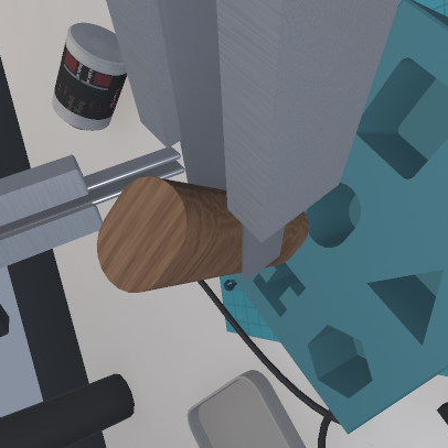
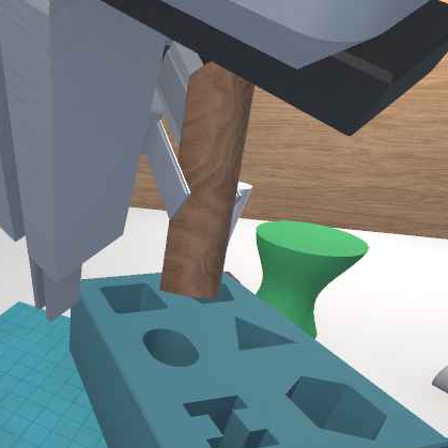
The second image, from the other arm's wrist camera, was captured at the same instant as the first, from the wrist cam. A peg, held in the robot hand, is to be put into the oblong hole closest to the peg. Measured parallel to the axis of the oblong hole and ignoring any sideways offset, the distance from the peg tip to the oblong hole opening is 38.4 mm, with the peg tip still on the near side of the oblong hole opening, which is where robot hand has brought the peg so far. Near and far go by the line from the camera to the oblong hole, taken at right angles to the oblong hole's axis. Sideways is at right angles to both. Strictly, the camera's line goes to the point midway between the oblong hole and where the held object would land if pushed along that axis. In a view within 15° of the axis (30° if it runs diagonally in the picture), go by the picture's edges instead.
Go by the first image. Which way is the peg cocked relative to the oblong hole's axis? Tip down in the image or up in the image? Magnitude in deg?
4° down

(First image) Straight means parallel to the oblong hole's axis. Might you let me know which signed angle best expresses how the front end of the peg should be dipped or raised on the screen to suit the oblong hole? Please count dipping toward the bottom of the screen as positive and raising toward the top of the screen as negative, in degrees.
-4°

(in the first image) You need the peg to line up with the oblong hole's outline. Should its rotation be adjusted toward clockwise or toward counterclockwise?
It should be adjusted toward clockwise.

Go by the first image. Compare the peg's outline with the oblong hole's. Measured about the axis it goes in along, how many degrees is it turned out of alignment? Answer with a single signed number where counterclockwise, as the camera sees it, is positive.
+3 degrees

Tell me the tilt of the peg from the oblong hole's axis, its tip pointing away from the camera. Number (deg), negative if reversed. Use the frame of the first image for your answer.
21

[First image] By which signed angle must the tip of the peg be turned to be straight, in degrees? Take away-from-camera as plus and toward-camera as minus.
-21°

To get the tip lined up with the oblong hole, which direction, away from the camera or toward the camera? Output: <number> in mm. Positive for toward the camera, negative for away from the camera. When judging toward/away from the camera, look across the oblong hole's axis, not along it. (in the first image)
5

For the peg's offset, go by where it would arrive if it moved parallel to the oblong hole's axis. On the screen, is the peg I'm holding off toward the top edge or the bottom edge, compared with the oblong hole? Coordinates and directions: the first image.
bottom

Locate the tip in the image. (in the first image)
(278, 233)

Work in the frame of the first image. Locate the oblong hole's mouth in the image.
(331, 215)

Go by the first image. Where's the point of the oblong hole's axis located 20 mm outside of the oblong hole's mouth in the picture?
(308, 220)

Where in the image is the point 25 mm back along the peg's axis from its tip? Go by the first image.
(257, 234)

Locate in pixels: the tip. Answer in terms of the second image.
(187, 293)

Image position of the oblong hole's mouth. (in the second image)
(169, 346)

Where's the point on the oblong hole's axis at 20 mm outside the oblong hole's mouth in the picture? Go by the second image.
(176, 317)

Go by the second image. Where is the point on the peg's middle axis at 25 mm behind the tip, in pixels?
(195, 244)

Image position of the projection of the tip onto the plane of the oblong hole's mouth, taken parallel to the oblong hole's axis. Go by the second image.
(174, 352)

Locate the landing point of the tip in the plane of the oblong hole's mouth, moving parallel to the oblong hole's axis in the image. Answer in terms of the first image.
(325, 223)

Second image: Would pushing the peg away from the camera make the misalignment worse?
No

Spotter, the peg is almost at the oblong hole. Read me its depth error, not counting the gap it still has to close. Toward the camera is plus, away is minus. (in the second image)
+5 mm
